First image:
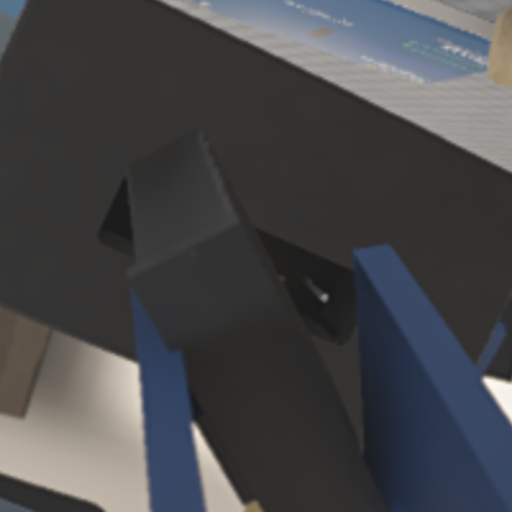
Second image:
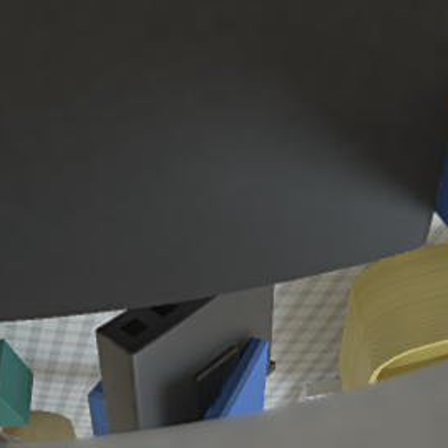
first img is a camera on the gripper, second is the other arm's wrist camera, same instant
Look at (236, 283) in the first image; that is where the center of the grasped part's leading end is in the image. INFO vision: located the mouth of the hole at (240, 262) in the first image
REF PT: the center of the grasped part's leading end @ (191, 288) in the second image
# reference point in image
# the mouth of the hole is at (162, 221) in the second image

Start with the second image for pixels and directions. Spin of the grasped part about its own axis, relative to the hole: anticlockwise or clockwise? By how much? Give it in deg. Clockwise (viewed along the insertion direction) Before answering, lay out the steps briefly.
Across its leading end, its midline runs from (111, 342) to (257, 240)
Matched to the hole, that would run from (85, 303) to (292, 269)
So it's rolled about 36° clockwise
Answer: 36° clockwise

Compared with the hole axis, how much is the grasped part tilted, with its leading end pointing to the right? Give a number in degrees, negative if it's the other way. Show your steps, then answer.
Leading end at (191, 288)
20 mm back along its center line: (194, 374)
If it were straight, that would be at (190, 361)
The difference has a component of 3.0 px to the right
At about 5.8 px/mm, that's 3.0 / 5.8 = 0.5 mm
Its rear end leans asin(0.5 / 20) = 1° that way, so its leading end points to the left
Answer: -1

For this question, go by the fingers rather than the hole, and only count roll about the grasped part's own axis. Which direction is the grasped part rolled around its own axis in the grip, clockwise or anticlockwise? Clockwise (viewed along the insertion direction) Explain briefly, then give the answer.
Across its leading end, its midline runs from (111, 342) to (257, 240)
Square in the fingers, that would run from (143, 356) to (228, 232)
So it's rolled about 20° anticlockwise
Answer: Anticlockwise

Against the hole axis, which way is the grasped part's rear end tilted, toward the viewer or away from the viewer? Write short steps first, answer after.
Leading end at (191, 288)
20 mm back along its center line: (194, 374)
If it were straight, that would be at (190, 361)
The difference has a component of 15.0 px toward the viewer
At about 4.52 px/mm, that's 15.0 / 4.52 = 3.3 mm
Its rear end leans asin(3.3 / 20) = 9° that way, so its leading end points away from the viewer
Answer: Toward

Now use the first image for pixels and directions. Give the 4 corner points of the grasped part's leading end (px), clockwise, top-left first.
(123, 166), (200, 125), (337, 387), (266, 422)

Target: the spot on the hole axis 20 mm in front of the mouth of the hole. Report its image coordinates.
(281, 307)

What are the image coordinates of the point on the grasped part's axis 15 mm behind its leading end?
(257, 348)

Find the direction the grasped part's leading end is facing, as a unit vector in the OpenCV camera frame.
[0.03, -0.25, 0.97]

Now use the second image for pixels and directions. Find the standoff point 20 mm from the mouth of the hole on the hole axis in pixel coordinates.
(165, 309)

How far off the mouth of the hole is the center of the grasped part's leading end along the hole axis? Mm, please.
15.7 mm

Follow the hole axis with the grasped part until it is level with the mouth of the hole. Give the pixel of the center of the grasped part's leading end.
(190, 217)

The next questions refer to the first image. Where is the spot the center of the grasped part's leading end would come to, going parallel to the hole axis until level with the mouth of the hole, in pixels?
(208, 250)
